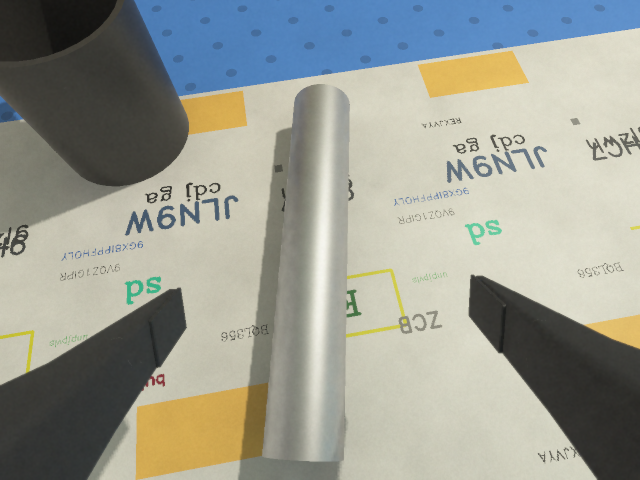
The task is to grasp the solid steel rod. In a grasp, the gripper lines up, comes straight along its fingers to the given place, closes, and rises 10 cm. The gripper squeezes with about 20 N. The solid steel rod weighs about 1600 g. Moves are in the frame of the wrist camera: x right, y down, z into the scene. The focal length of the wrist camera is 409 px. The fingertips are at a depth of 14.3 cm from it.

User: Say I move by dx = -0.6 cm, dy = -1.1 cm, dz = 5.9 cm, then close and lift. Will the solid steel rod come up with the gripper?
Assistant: No

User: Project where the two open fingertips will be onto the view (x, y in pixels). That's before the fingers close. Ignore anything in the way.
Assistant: (211, 266) and (413, 257)

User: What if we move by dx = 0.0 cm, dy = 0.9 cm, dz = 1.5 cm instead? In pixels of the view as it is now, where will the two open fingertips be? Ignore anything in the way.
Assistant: (196, 324) and (455, 313)

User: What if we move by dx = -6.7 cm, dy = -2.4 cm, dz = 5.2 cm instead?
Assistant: (80, 240) and (289, 230)
